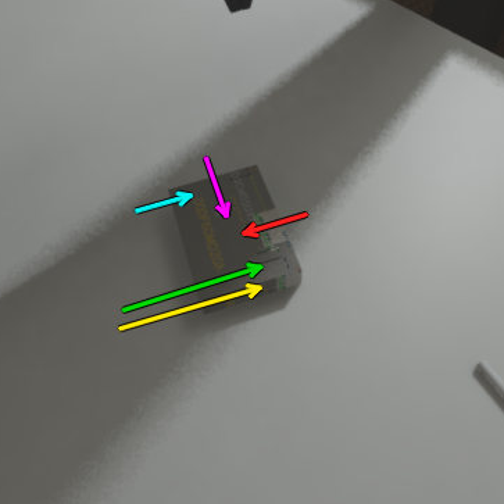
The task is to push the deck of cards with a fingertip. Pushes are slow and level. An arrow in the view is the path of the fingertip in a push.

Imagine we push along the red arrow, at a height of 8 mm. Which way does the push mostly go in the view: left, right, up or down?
left

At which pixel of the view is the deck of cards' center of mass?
(232, 234)

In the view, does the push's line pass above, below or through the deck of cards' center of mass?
Through it

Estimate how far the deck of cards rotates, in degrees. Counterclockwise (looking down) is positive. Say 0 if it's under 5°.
0
